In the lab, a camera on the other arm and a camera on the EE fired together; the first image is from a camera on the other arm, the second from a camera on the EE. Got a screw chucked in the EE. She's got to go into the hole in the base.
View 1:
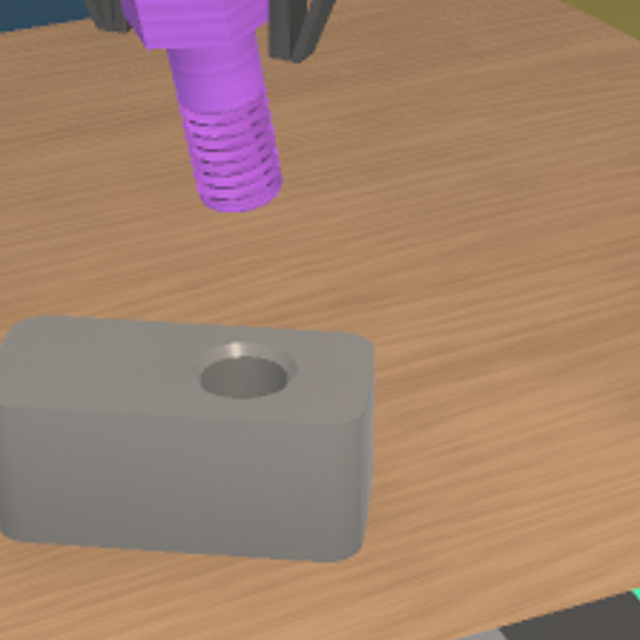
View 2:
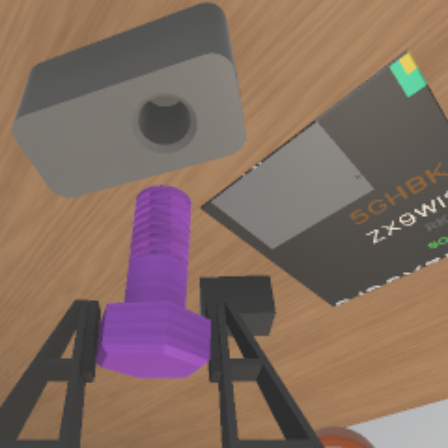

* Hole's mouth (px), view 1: [243, 369]
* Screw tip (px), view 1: [241, 190]
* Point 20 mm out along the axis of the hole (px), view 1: [240, 278]
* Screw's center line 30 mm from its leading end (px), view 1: [211, 41]
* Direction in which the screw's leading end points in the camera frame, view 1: [0.13, 0.71, 0.69]
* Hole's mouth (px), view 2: [164, 125]
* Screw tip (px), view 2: [163, 202]
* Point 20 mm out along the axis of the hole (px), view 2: [164, 165]
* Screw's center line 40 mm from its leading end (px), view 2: [152, 338]
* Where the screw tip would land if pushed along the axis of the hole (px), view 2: [164, 121]
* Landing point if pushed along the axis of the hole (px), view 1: [246, 366]

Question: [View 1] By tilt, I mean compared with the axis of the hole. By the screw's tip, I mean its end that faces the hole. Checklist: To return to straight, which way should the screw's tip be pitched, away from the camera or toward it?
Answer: The tip should be pitched 8° toward the camera.

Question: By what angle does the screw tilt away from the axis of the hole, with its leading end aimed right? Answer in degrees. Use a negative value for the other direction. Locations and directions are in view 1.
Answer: 8

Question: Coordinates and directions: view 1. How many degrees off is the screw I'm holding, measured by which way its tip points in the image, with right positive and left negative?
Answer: 8°

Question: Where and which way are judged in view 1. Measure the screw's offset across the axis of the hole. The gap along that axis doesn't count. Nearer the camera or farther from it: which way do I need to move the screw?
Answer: Nearer the camera.

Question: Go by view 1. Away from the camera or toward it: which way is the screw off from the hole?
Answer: away

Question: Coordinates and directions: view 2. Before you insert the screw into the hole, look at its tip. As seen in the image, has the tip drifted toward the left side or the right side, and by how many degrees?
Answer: The right side, 4 degrees

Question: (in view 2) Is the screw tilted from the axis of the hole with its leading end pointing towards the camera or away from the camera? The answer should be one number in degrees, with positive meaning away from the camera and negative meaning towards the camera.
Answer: -11
